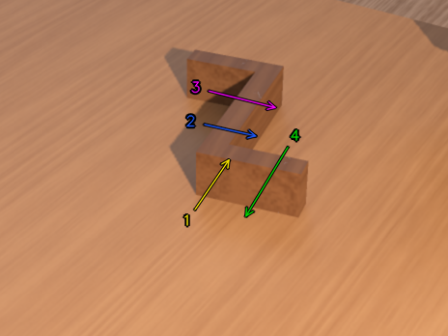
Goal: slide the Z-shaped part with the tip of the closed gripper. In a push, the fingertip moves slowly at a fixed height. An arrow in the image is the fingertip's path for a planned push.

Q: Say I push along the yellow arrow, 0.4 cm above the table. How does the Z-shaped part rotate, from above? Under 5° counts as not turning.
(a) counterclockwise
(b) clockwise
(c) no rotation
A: c
